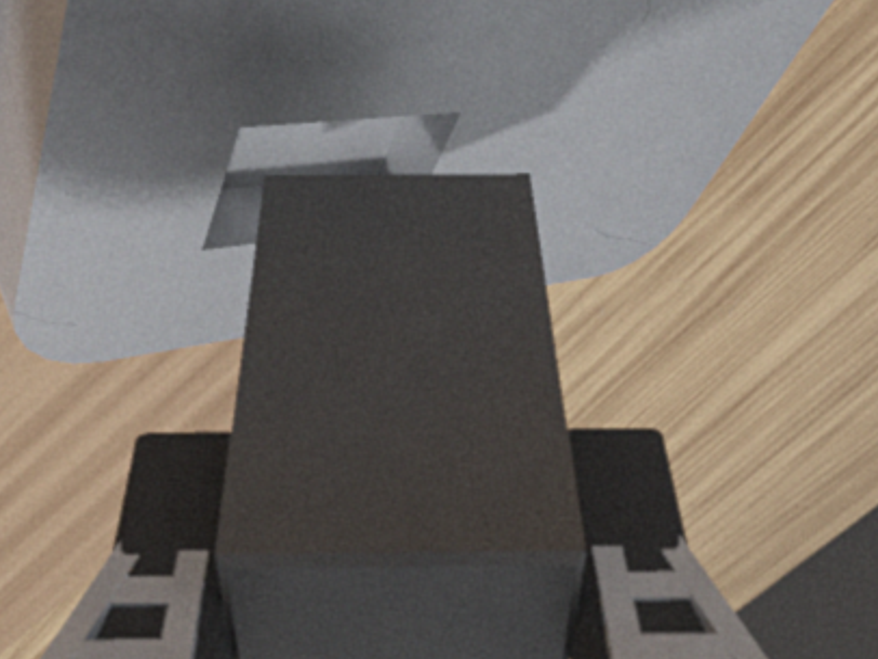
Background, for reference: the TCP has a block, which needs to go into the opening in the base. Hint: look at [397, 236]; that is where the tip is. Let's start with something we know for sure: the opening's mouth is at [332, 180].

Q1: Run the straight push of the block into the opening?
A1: No. Tilt the block's tail end 19° to the right and 22° away from the viewer, pivoting on its tip. Turn it 18° clockwise, as seen from its tail end. Shift the block 2.6 mm to the left and 3.1 mm away from the viewer. Then push it straight in.
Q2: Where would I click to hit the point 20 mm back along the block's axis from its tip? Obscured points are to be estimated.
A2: [399, 395]
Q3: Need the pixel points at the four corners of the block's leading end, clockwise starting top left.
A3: [272, 176], [521, 174], [513, 291], [283, 293]
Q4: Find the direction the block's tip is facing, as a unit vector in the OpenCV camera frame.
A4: [-0.01, -0.65, 0.76]
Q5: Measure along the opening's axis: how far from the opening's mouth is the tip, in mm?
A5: 11.6 mm
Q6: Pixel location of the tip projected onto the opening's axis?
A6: [382, 266]
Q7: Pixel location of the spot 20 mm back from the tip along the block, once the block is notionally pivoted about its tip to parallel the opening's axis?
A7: [502, 409]
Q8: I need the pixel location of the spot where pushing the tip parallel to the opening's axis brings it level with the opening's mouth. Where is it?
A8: [345, 150]
